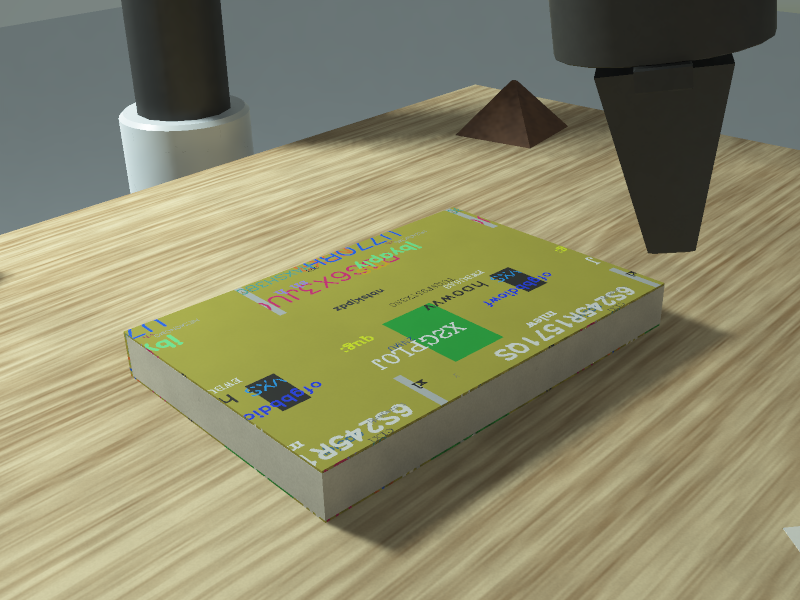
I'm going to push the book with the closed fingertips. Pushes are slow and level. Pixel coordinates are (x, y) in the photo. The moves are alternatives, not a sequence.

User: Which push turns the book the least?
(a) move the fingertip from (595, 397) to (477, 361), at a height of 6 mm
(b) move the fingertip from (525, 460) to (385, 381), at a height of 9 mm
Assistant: (a)

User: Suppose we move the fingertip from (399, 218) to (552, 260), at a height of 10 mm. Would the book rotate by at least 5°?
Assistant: Yes.

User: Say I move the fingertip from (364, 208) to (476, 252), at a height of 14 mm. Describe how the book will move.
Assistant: It slides, and turns clockwise by about 20° (seen from above).

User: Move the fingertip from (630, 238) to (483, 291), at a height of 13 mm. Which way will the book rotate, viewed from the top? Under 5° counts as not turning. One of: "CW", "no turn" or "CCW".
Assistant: no turn

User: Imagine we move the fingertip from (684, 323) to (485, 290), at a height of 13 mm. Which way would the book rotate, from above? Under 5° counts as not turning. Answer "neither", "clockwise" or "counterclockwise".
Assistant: counterclockwise

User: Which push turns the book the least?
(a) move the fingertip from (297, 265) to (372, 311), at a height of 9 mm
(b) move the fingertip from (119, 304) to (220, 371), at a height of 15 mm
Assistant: (a)

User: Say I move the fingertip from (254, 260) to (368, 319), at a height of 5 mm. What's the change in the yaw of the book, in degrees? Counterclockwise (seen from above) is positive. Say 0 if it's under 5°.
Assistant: 0

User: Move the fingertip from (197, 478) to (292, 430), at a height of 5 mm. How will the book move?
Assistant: It slides along with almost no turn.

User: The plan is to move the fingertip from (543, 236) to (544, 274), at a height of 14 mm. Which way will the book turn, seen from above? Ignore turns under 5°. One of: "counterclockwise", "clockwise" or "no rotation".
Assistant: clockwise

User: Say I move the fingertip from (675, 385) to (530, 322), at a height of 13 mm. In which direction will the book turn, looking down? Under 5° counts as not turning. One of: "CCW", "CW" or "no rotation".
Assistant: CCW
